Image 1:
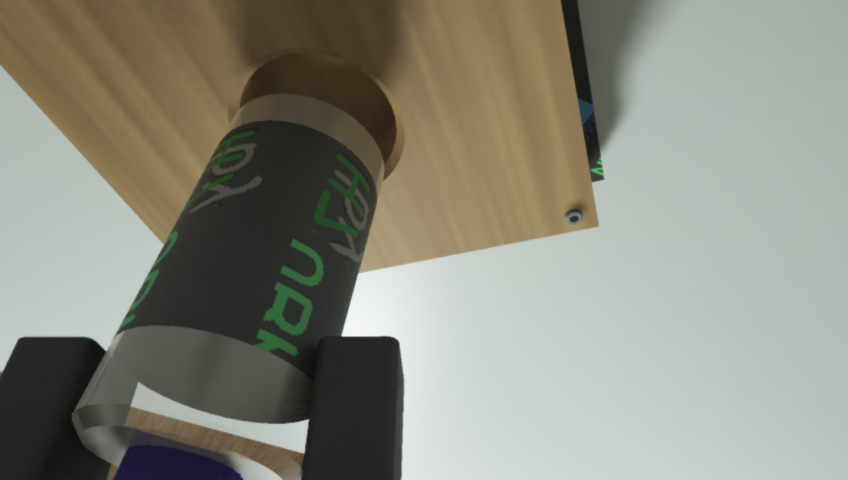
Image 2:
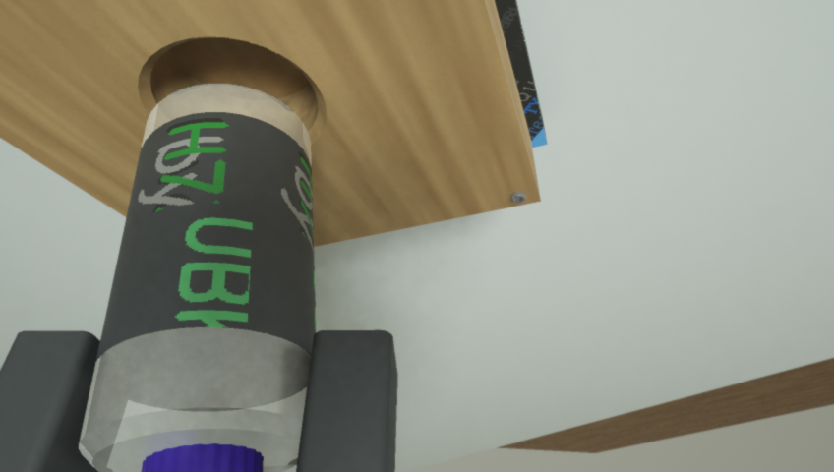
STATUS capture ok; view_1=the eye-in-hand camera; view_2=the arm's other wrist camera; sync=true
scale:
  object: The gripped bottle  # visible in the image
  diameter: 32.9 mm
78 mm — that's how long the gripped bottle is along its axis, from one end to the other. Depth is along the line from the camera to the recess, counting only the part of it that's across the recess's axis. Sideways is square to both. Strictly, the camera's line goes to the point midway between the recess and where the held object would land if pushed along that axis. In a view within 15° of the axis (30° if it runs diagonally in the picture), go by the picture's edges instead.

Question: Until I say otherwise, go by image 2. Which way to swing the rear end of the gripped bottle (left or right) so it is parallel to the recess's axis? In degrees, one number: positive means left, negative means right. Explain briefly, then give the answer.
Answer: Leading end at (231, 139)
50 mm back along its center line: (213, 361)
If it were straight, that would be at (195, 374)
The difference has a component of 15.2 px right
At about 6.41 px/mm, that's 15.2 / 6.41 = 2.4 mm
Its rear end leans asin(2.4 / 50) = 3° that way, so its leading end points left
Answer: 3
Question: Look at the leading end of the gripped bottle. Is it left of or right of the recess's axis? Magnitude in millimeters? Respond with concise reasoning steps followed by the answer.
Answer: Leading end at (231, 139), recess at (235, 108)
Gap along the axis ≈ 8.4 mm
Pushed straight in, it lands at (236, 109)
Its miss has a component of 0.8 px right
Scale that way ≈ 4.85 px/mm
Offset = 0.8 / 4.85 = 0.2 mm
Answer: right, 0.2 mm
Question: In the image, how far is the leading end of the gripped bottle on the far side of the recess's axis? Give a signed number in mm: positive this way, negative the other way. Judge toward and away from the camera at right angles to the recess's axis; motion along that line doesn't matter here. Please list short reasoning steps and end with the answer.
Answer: Image 2: leading end at (231, 139), recess at (235, 108)
Image 1: leading end at (309, 152), recess at (317, 131)
Let g be the gap along the axis, d the offset away from image 2's camera, and s the offset to the right in image 2
s ≈ 0.2 mm
In image 2 it looks 6.6 mm out along the axis: 0.76 g + 0.65 d = 6.6
In image 1 it looks 4.7 mm out along the axis: 0.59 g - 0.81 d + 0.01 s = 4.7
Solving: g = 8.4 mm, d = 0.3 mm
Answer: 0.3
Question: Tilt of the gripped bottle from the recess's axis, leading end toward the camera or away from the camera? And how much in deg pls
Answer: away, 8°
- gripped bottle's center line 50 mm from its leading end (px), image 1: (225, 367)
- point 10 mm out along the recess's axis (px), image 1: (308, 158)
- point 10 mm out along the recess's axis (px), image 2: (230, 144)
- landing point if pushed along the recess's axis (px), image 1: (316, 129)
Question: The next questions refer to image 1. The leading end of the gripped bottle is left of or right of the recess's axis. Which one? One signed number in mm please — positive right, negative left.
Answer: -0.2
